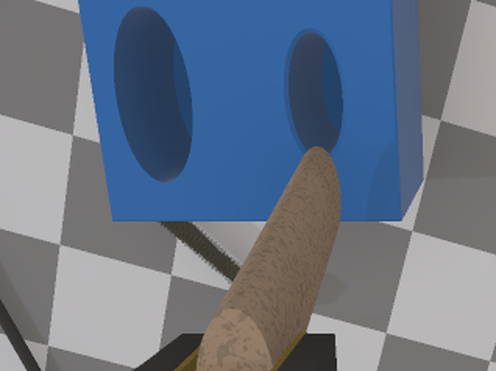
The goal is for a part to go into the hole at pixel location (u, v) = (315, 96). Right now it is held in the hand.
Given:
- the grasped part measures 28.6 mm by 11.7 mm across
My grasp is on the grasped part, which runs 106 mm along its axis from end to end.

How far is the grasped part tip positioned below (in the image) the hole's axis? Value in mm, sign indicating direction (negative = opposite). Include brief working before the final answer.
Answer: Tip at [317, 203], hole at [315, 96]
Gap along the axis ≈ 7.5 mm
Pushed straight in, it lands at [323, 197]
Its miss has a component of 100.9 px down in the image
Scale that way ≈ 4.01 px/mm
Offset = 100.9 / 4.01 = 25.2 mm
Answer: 25.2
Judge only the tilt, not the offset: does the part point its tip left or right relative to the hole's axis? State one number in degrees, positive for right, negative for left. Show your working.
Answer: Tip at [317, 203]
50 mm back along its center line: [289, 270]
If it were straight, that would be at [268, 251]
The difference has a component of 19.0 px right
At about 4.95 px/mm, that's 19.0 / 4.95 = 3.8 mm
Its tail end leans asin(3.8 / 50) = 4° that way, so its tip points left
Answer: -4
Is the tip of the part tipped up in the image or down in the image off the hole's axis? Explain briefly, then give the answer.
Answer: Tip at [317, 203]
50 mm back along its center line: [289, 270]
If it were straight, that would be at [268, 251]
The difference has a component of 19.7 px down in the image
At about 4.84 px/mm, that's 19.7 / 4.84 = 4.1 mm
Its tail end leans asin(4.1 / 50) = 5° that way, so its tip points up in the image
Answer: up
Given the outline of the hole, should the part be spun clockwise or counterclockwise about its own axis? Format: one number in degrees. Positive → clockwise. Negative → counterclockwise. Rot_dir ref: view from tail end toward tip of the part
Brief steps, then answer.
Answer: Across its tip, its midline runs from [293, 201] to [340, 204]
Matched to the hole, that would run from [294, 203] to [340, 202]
So it's rolled about 5° clockwise
Answer: -5
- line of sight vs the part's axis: 17°
